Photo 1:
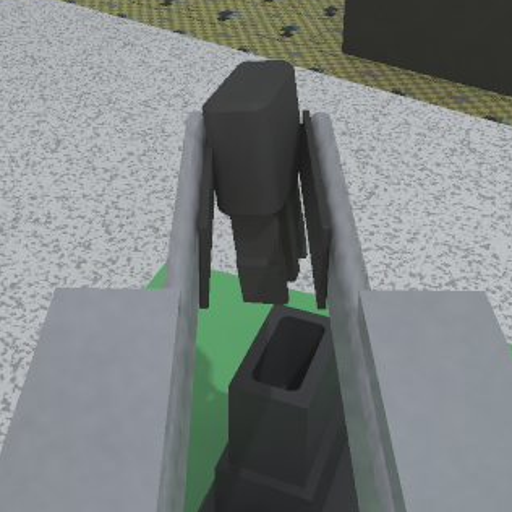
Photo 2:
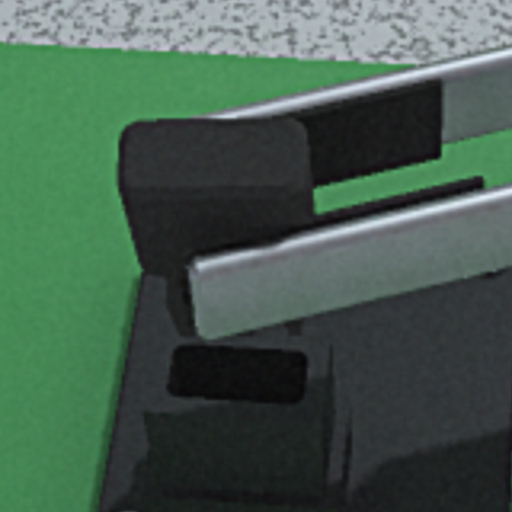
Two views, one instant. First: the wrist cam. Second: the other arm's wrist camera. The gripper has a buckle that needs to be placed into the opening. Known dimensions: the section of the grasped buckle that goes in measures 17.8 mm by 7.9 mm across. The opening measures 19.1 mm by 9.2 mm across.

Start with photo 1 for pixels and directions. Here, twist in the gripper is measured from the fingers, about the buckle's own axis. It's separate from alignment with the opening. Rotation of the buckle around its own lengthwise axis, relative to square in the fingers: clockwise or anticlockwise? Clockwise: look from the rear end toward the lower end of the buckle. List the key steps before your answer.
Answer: Across its lower end, its midline runs from x=255, y=275 to x=298, y=278
Square in the fingers, that would run from x=254, y=279 to x=298, y=274
So it's rolled about 17° clockwise
Answer: Clockwise

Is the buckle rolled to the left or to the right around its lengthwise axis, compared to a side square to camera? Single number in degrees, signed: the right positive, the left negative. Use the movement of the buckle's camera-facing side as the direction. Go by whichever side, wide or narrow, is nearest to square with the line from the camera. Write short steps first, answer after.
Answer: Across its lower end, its midline runs from x=255, y=275 to x=298, y=278
Square to the camera, that would run from x=254, y=279 to x=298, y=274
So it's rolled about 19° to the left
Answer: -19

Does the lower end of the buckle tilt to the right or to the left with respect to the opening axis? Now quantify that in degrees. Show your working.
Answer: Lower end at x=276, y=276
30 mm back along its center line: x=255, y=121
If it were straight, that would be at x=280, y=125
The difference has a component of 26.2 px to the left
At about 6.05 px/mm, that's 26.2 / 6.05 = 4.3 mm
Its rear end leans asin(4.3 / 30) = 8° that way, so its lower end points to the right
Answer: 8° right

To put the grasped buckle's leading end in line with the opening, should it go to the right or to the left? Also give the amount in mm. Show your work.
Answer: Lower end at x=276, y=276, opening at x=289, y=351
Gap along the axis ≈ 17.5 mm
Pushed straight in, it lands at x=274, y=354
Its miss has a component of 15.1 px to the left
Scale that way ≈ 5.36 px/mm
Offset = 15.1 / 5.36 = 2.8 mm
Answer: 2.8 mm right

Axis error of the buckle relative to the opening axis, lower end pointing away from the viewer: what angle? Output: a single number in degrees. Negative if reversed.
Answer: -3

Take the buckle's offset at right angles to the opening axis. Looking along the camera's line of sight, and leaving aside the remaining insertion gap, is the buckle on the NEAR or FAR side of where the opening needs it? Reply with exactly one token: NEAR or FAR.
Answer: NEAR

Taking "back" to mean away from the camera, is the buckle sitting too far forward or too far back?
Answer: too far forward

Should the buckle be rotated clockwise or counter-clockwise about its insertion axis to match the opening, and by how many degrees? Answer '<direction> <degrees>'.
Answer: clockwise 5

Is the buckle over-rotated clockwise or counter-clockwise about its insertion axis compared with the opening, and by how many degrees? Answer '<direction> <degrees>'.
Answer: counter-clockwise 5
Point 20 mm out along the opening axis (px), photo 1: x=293, y=262
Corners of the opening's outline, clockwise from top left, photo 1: x=282, y=314, x=327, y=326, x=297, y=393, x=248, y=379
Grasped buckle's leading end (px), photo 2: x=241, y=310
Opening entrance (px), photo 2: x=238, y=373
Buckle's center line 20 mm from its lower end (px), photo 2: x=226, y=231
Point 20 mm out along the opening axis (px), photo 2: x=227, y=283
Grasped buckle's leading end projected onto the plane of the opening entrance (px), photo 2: x=250, y=388

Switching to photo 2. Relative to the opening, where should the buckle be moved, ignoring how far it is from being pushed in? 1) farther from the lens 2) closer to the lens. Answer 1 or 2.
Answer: 1
